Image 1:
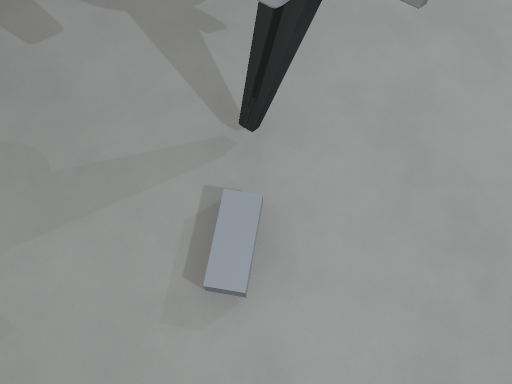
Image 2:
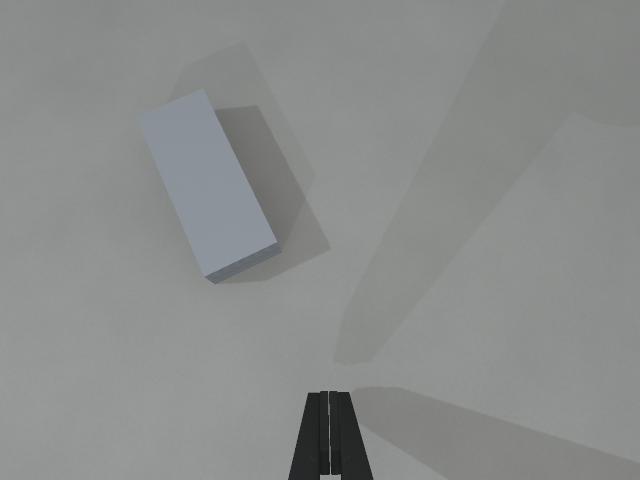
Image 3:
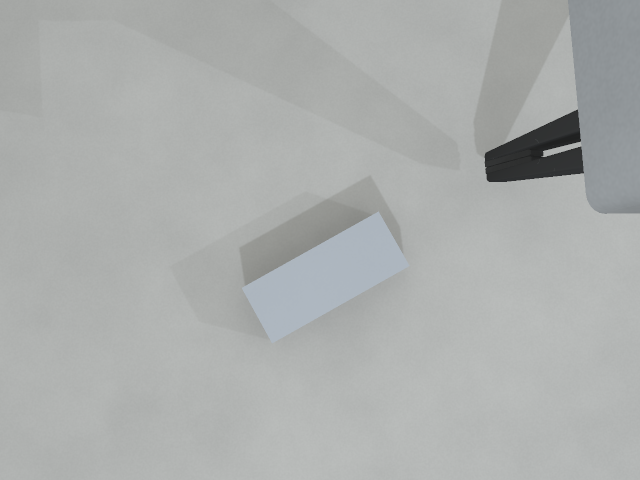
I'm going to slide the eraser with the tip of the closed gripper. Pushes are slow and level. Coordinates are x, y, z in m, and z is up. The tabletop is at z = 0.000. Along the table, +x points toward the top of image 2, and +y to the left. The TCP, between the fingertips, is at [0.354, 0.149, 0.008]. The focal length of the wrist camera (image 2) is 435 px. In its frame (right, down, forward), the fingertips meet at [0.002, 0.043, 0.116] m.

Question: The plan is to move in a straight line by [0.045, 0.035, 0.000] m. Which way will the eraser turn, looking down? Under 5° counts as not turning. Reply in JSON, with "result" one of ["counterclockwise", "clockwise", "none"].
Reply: {"result": "clockwise"}

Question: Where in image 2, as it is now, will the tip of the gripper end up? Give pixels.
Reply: [208, 240]

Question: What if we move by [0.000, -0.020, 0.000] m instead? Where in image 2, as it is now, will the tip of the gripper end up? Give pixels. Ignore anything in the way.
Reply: [403, 401]

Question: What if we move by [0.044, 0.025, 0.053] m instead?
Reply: [188, 166]

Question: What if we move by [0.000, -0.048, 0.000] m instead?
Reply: [510, 401]

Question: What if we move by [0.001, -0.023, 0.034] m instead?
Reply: [450, 413]
